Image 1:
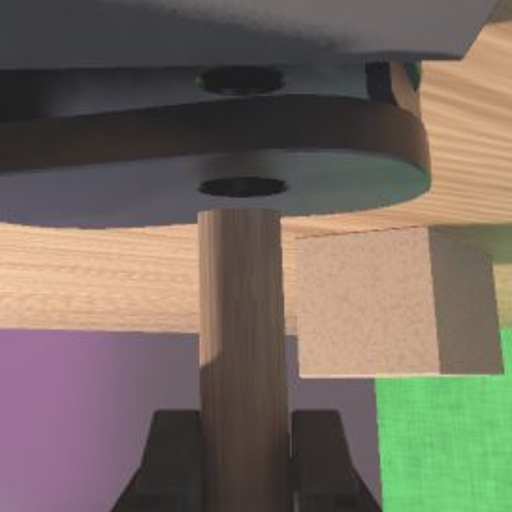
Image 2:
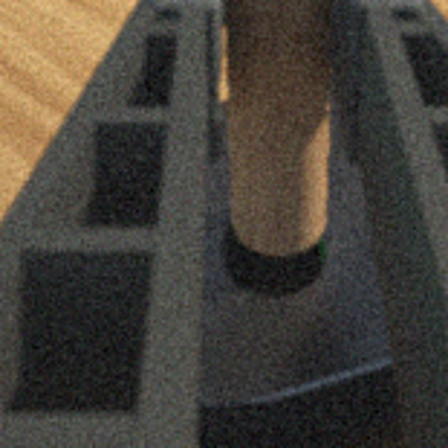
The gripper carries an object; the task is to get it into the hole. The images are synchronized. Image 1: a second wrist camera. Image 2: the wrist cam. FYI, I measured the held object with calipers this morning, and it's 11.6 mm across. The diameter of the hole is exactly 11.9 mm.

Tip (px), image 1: (238, 212)
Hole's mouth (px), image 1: (243, 187)
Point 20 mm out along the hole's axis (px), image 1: (245, 340)
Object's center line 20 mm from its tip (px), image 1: (243, 364)
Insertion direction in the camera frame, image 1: [-0.02, -0.93, 0.36]
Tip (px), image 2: (278, 217)
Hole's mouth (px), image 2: (273, 250)
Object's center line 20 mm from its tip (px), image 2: (277, 104)
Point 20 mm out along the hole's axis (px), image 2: (275, 152)
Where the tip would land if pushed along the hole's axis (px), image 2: (278, 230)
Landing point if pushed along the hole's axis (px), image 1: (238, 192)
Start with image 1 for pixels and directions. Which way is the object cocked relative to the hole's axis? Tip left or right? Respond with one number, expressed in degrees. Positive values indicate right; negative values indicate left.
-1
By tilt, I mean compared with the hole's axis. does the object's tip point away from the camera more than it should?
no
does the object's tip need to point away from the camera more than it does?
yes
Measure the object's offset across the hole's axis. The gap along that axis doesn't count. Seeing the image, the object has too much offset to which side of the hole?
The left
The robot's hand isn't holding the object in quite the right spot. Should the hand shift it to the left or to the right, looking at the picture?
It should shift it to the right.
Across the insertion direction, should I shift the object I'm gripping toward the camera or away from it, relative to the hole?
I should shift it toward the camera.
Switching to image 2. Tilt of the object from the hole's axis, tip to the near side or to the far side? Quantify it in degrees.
5° to the near side
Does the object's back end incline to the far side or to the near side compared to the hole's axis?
Far side
